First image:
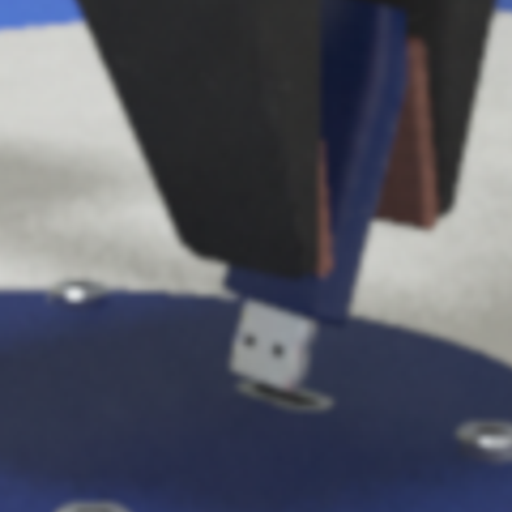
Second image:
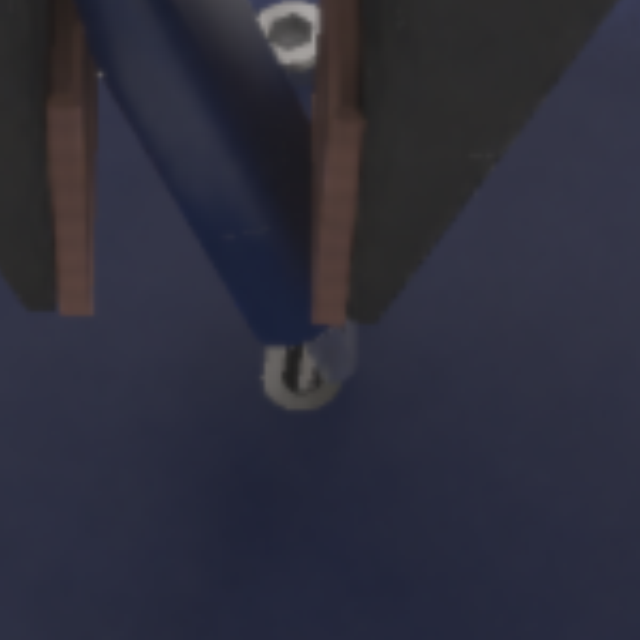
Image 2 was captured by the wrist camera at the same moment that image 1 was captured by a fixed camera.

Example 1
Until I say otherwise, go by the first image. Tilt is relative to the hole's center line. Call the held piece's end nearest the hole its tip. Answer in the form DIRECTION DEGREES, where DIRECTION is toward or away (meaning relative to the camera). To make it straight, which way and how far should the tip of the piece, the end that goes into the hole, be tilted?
away 9
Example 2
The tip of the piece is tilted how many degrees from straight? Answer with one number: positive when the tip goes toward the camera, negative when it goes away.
+9°
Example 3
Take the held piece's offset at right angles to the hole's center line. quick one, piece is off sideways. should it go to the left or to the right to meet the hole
to the right
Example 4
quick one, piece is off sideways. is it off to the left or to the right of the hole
to the left
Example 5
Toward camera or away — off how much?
1.1 mm toward the camera.
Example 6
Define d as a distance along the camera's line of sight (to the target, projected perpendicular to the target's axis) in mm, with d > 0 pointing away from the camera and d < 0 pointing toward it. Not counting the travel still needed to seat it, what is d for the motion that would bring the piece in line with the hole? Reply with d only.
1.1
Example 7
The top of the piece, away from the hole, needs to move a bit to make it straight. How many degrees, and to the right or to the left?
13° to the left
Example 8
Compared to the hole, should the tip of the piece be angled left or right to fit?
Right.
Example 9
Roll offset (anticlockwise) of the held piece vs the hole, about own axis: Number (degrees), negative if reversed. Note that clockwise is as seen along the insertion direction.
7
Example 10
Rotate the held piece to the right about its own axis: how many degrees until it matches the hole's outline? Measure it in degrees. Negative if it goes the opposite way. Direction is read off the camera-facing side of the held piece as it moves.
-7
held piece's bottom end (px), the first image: (264, 382)
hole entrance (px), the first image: (284, 395)
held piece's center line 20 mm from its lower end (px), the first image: (316, 170)
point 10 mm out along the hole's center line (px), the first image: (287, 288)
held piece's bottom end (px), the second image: (339, 333)
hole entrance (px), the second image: (308, 340)
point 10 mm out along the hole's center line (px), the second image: (293, 238)
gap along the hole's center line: 1.4 mm
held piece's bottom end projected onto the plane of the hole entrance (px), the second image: (340, 347)
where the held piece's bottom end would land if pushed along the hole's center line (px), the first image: (263, 397)
